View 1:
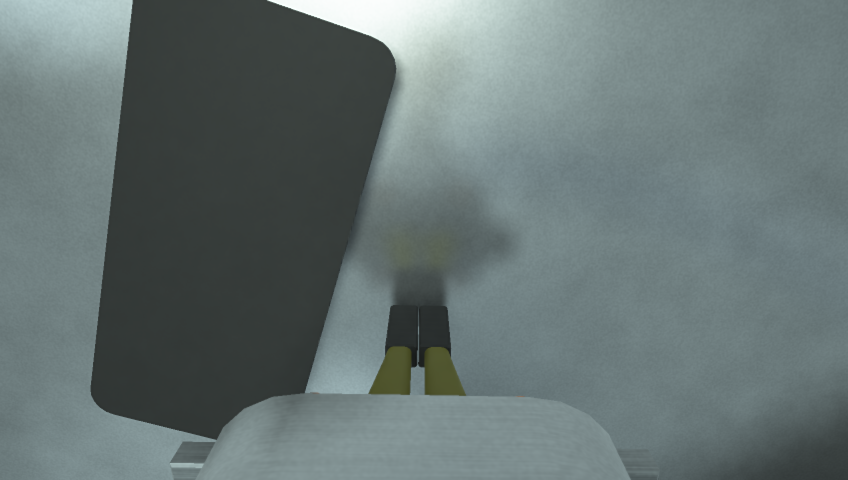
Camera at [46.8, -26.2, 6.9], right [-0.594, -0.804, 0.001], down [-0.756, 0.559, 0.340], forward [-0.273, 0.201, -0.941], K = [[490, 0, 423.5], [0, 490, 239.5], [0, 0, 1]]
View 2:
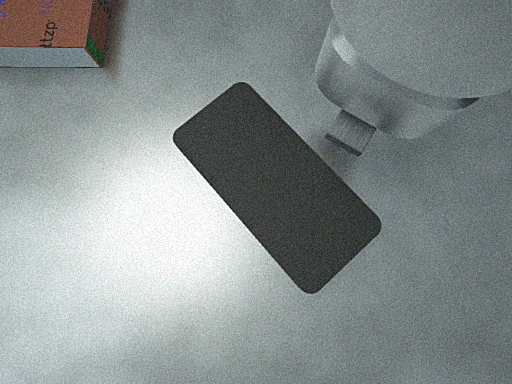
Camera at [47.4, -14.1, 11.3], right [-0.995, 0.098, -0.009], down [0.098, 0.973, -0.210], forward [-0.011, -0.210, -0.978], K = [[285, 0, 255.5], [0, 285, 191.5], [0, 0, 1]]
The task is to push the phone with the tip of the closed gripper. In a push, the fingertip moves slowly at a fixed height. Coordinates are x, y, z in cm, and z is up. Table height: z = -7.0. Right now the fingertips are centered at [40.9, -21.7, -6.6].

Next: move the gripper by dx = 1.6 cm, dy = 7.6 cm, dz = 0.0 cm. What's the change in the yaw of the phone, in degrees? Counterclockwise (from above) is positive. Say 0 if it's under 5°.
-24

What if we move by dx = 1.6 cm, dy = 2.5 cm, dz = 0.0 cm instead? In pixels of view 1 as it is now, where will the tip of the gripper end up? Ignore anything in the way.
[324, 320]
